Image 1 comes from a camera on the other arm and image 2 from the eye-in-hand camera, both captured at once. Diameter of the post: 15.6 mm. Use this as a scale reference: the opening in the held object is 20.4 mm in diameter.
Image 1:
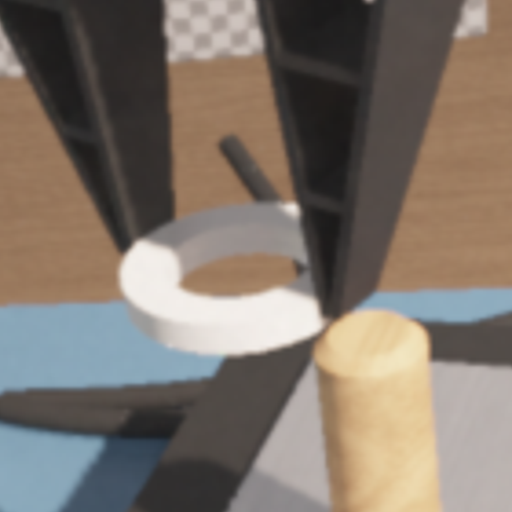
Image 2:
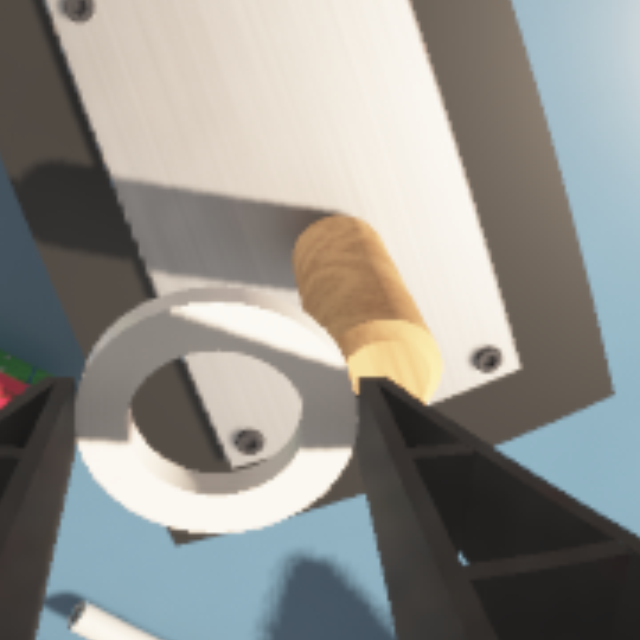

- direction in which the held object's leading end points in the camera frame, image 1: [0.01, 0.89, 0.46]
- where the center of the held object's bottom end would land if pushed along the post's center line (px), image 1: [245, 302]
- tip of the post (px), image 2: [384, 381]
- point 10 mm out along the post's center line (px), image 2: [399, 422]
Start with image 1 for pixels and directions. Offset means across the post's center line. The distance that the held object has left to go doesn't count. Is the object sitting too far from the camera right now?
Yes
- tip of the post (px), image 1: [369, 333]
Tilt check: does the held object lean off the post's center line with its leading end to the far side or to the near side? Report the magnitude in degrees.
0.0°
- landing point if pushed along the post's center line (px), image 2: [216, 397]
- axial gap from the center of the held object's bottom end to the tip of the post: 2.0 mm
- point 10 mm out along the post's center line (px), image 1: [363, 271]
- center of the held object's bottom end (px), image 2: [216, 406]
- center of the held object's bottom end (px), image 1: [244, 290]
